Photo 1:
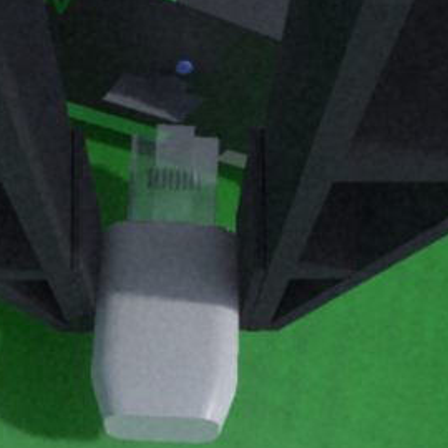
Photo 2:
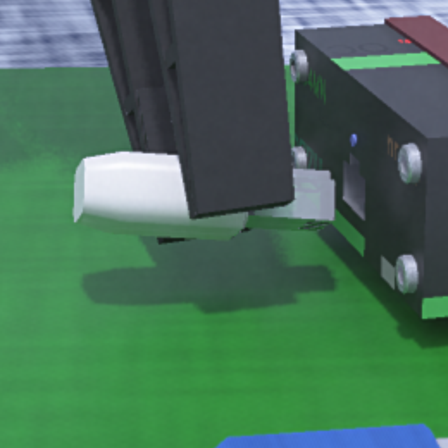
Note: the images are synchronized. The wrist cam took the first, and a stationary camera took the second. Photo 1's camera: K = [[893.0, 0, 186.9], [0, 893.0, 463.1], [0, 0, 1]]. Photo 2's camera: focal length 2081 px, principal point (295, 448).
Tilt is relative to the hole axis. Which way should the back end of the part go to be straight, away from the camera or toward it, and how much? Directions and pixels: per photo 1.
Away from the camera, 8.4 degrees.

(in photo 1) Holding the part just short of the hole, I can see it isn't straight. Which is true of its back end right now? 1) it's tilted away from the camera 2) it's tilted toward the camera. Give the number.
2

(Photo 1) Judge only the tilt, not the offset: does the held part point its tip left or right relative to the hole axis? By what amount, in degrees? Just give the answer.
Right, 1.4 degrees

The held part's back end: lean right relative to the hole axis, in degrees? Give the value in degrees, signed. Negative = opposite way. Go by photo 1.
-1.4

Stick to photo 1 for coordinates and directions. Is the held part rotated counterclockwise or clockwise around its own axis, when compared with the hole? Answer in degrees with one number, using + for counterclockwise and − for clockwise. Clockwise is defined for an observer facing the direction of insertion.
27.4

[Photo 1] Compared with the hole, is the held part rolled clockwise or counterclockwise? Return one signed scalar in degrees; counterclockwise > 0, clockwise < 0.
27.4

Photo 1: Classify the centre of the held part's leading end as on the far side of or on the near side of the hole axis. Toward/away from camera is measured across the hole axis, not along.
Far side

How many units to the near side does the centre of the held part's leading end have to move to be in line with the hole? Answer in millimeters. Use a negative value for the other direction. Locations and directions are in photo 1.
3

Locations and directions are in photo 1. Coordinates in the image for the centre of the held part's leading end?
(175, 150)

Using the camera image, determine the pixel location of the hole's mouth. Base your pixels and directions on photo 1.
(154, 98)

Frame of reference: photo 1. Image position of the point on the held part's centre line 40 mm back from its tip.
(162, 419)

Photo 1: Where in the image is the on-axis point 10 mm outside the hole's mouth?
(152, 166)

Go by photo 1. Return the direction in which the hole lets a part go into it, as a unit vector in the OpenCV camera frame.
[0.02, -0.99, 0.17]

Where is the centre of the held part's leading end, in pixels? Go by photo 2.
(327, 206)

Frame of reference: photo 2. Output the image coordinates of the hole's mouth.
(354, 189)

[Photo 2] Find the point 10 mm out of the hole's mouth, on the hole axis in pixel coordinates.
(296, 194)

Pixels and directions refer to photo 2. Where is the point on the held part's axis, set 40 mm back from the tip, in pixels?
(87, 191)

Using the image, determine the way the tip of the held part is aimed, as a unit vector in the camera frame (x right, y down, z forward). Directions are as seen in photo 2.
[0.97, 0.04, 0.22]

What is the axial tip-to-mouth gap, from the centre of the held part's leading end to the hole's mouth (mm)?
6 mm

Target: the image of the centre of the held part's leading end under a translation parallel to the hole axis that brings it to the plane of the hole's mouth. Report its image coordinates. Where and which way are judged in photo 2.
(361, 203)

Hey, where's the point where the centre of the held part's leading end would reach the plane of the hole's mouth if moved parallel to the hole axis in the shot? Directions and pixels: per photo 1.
(176, 111)

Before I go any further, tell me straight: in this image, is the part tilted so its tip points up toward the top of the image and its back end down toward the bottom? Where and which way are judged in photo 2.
No

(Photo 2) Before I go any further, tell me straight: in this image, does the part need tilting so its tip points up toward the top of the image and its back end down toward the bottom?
Yes
